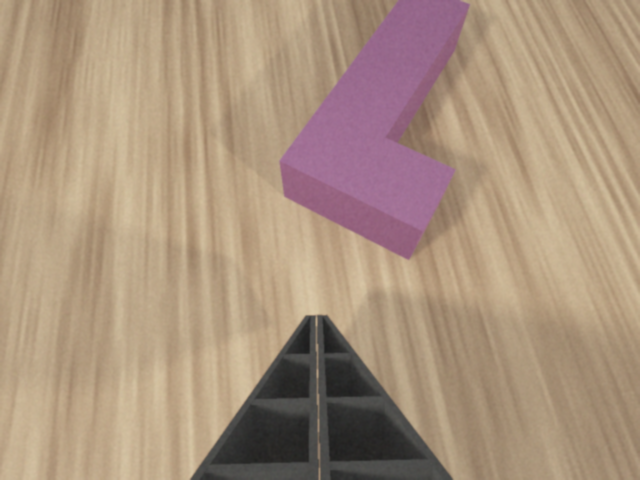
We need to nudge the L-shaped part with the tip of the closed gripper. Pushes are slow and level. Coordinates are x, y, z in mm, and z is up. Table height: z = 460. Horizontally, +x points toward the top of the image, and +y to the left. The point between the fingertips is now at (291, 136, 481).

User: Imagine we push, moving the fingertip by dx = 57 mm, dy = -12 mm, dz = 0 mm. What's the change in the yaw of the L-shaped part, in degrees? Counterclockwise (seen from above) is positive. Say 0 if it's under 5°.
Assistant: 0

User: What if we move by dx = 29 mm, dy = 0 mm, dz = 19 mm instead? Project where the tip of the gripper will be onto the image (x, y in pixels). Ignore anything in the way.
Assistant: (316, 226)

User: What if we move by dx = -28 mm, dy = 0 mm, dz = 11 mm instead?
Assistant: (316, 438)

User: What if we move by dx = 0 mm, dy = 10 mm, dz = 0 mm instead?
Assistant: (285, 338)

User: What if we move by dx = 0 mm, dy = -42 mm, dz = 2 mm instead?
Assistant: (455, 337)

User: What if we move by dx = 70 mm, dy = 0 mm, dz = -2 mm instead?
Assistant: (316, 152)
